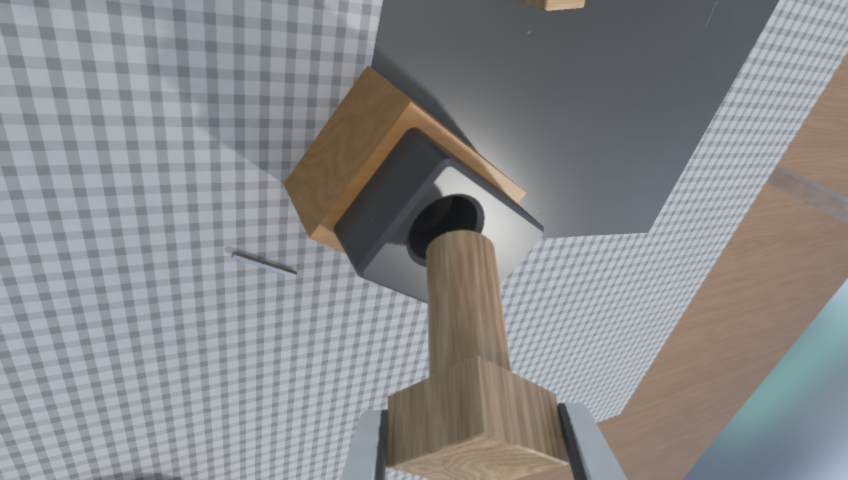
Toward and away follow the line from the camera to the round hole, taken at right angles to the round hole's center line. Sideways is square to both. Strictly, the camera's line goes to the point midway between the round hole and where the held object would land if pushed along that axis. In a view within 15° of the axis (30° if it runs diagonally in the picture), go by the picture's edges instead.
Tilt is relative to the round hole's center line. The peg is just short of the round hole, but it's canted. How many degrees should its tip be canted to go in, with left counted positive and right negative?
+26.9°

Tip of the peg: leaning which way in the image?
Right

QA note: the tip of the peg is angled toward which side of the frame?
Right
